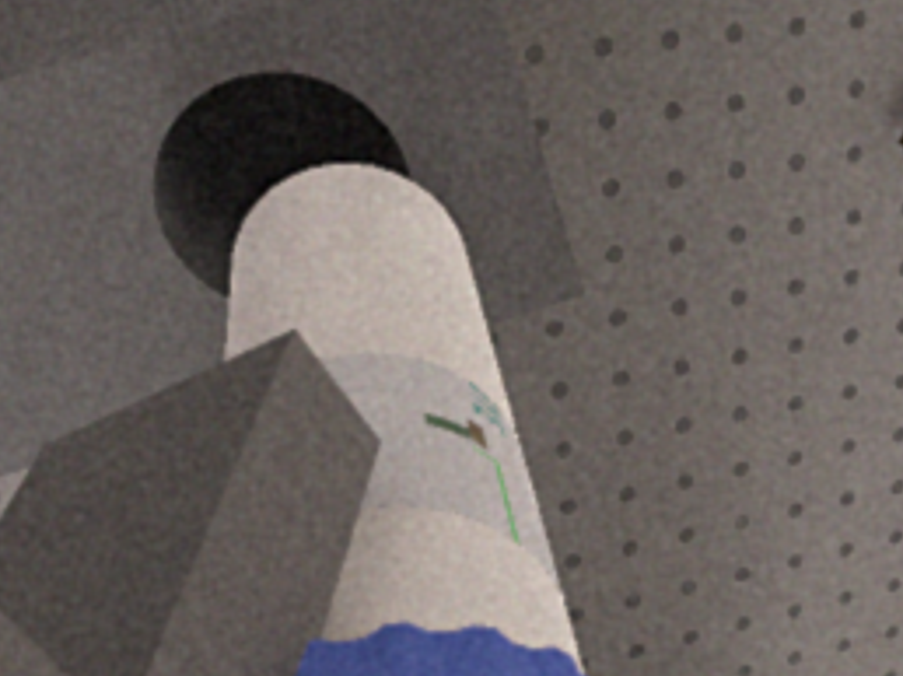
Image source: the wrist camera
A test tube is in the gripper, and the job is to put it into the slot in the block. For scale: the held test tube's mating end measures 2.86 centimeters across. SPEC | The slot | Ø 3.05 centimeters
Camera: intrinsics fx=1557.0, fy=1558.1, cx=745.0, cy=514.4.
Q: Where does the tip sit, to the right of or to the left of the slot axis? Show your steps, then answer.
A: Tip at [352, 273], slot at [285, 197]
Gap along the axis ≈ 1.6 mm
Pushed straight in, it lands at [351, 269]
Its miss has a component of 61.6 px to the right
Scale that way ≈ 8.33 px/mm
Offset = 61.6 / 8.33 = 7.4 mm
=> Right
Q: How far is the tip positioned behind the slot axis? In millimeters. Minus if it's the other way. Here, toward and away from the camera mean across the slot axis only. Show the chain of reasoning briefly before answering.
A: Tip at [352, 273], slot at [285, 197]
Gap along the axis ≈ 1.6 mm
Pushed straight in, it lands at [351, 269]
Its miss has a component of 72.8 px away from the viewer
Scale that way ≈ 7.73 px/mm
Offset = 72.8 / 7.73 = 9.4 mm
=> 9.4
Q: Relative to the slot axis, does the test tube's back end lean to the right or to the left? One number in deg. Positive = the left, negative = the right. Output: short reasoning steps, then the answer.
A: Tip at [352, 273]
50 mm back along its center line: [371, 457]
If it were straight, that would be at [371, 457]
The difference has a component of 0.0 px to the left
At about 10.42 px/mm, that's 0.0 / 10.42 = 0.0 mm
Its back end leans asin(0.0 / 50) = 0° that way
=> 0
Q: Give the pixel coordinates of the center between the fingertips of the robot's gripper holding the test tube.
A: [384, 636]
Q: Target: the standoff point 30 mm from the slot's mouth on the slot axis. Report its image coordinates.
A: [286, 287]
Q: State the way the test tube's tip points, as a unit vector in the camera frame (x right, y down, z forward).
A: [-0.25, -0.49, 0.84]
